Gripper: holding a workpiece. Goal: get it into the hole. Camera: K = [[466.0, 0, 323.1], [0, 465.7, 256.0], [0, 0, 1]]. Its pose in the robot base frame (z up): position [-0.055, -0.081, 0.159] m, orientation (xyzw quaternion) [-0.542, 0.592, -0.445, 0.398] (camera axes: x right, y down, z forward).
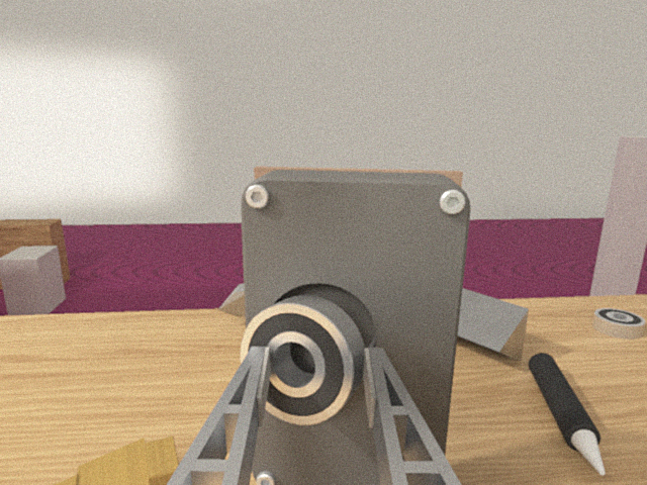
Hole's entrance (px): [319, 336]
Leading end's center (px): [309, 352]
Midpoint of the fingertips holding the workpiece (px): [316, 361]
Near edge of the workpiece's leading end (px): [325, 299]
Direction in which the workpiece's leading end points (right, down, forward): [0.37, -0.12, 0.92]
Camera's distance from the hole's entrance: 14.6 cm
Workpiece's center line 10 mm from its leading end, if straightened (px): [305, 370]
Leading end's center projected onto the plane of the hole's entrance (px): [313, 340]

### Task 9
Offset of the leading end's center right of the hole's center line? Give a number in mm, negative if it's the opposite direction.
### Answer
-2

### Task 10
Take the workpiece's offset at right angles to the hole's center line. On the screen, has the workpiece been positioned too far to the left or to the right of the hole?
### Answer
It has been positioned too far to the left.

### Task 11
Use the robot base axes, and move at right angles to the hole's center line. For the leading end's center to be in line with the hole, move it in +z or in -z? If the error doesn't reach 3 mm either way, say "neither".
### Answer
neither

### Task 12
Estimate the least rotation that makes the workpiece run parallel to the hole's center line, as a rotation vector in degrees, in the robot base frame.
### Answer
[-2, -8, 16]

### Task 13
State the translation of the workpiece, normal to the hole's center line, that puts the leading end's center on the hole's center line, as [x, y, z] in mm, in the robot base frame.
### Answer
[-0.4, -2.1, 1.6]

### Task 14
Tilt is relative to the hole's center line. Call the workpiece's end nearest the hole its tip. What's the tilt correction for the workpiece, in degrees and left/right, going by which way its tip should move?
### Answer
18° left

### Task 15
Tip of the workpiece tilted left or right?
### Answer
Right

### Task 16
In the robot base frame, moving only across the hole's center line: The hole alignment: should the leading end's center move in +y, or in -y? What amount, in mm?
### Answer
2 mm -y

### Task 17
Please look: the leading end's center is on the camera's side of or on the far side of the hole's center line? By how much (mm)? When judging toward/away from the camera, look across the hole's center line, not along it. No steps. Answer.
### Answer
2 mm to the far side

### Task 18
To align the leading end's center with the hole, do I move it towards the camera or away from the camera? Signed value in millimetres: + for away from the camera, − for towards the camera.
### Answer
-2

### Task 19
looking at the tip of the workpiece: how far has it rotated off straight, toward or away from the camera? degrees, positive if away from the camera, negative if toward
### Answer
+5°
